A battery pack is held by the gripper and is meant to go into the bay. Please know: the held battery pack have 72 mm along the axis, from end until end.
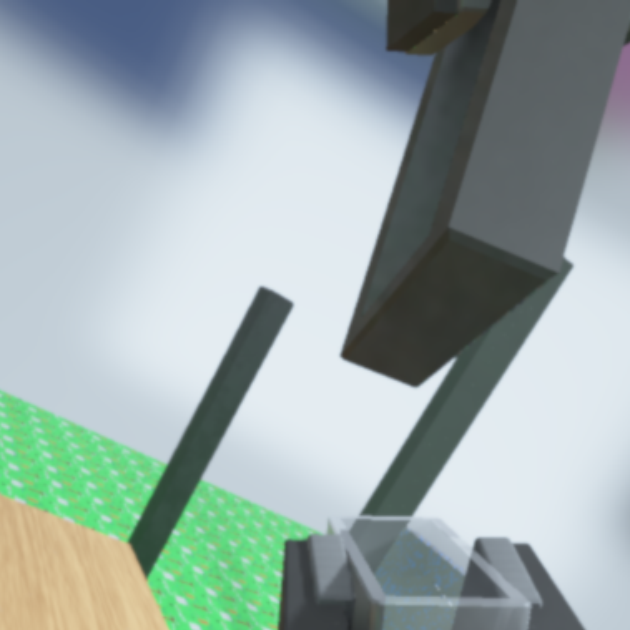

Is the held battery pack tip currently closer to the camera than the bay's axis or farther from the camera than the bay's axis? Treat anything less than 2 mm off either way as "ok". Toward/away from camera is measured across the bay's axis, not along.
Farther
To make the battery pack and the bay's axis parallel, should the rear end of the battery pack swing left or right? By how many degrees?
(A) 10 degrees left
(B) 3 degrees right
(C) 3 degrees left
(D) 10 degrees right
A
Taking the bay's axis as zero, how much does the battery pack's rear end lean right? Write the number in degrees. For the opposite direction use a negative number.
10
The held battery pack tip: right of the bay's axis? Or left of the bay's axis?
Left
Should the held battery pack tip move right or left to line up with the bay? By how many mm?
1 mm right
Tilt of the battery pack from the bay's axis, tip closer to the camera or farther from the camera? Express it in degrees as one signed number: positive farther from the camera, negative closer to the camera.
-31
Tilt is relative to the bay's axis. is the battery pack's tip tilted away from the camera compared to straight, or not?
no
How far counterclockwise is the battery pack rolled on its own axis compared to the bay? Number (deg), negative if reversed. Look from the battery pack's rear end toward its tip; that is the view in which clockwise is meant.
6
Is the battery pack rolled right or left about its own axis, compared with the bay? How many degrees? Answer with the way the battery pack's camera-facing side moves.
6 degrees right
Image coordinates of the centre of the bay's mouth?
[412, 552]
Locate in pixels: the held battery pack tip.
[429, 326]
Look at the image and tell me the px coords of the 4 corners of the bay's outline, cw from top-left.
[340, 518], [431, 520], [511, 598], [385, 596]
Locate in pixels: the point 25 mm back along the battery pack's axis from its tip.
[468, 199]
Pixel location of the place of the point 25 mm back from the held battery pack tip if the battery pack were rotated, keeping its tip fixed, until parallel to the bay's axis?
[446, 162]
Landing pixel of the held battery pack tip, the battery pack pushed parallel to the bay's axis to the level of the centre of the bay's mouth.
[407, 542]
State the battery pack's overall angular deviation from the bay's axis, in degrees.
32
